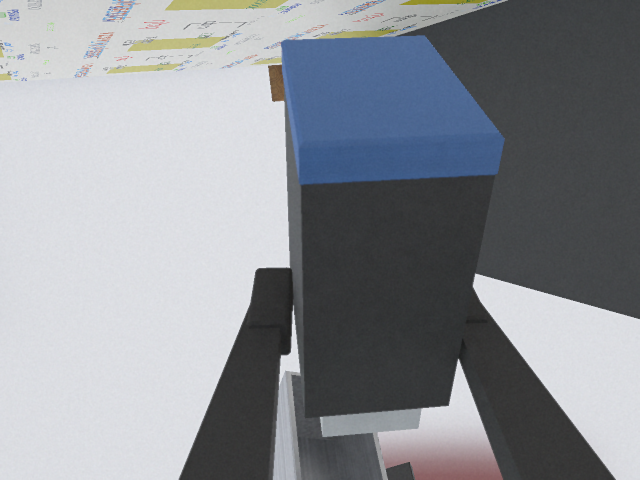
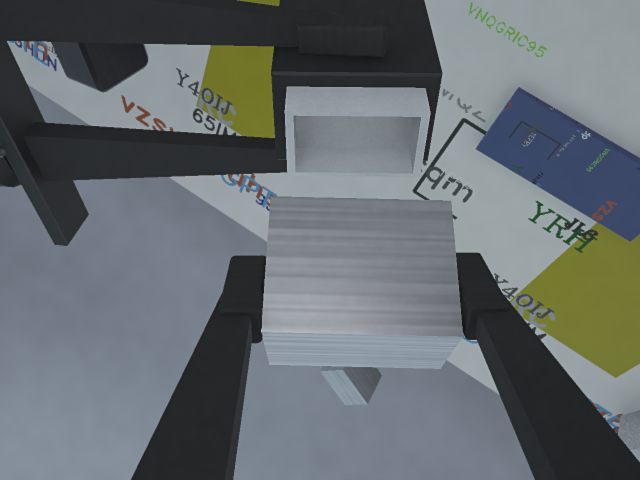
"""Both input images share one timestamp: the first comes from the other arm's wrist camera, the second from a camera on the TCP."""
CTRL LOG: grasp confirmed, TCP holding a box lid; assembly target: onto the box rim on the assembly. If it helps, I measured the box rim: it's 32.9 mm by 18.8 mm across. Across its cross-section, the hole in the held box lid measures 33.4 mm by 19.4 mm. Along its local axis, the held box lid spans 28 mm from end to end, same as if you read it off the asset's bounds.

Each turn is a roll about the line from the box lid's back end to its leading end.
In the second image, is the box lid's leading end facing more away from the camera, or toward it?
Away
